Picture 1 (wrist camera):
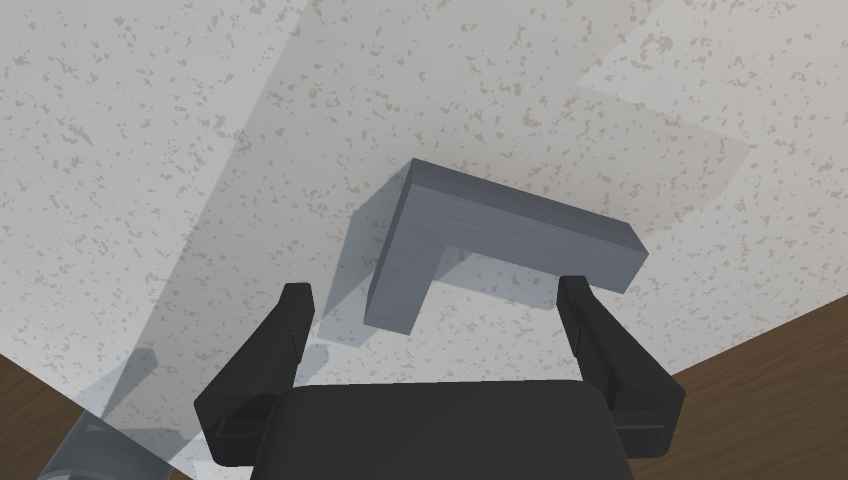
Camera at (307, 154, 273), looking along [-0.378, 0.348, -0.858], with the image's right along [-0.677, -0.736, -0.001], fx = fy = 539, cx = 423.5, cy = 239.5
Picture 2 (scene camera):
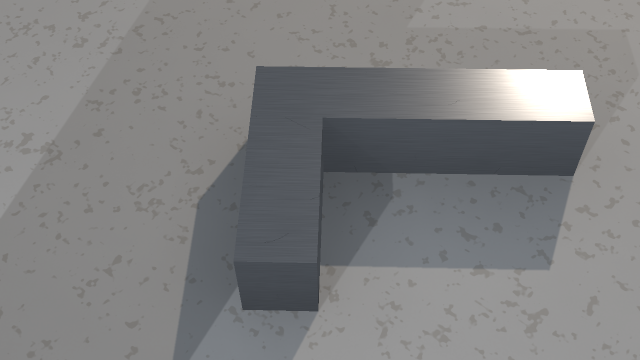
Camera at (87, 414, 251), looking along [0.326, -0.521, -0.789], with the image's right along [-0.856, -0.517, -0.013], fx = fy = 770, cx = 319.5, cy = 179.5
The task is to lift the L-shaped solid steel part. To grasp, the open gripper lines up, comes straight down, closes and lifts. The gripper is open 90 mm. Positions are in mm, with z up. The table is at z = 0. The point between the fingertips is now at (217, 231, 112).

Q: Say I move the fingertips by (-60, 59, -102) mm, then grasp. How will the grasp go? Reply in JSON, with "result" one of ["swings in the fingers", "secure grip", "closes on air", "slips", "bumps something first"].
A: {"result": "slips"}

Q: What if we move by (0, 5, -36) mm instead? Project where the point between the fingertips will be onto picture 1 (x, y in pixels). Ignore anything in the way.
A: (425, 249)

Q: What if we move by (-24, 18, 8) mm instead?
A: (442, 369)

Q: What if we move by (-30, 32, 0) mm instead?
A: (426, 379)

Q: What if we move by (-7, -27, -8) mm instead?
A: (500, 253)
